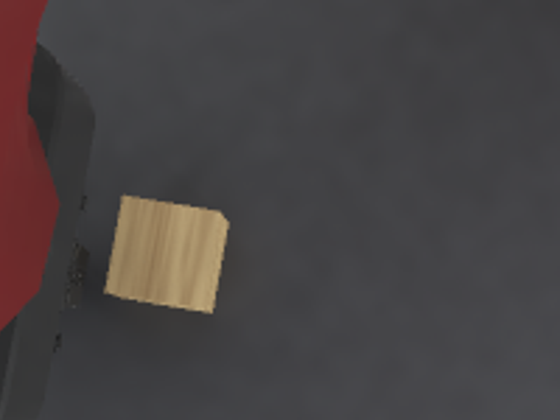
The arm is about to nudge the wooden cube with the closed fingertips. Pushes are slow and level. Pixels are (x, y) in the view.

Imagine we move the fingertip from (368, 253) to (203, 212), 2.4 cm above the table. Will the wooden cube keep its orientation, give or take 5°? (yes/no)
no
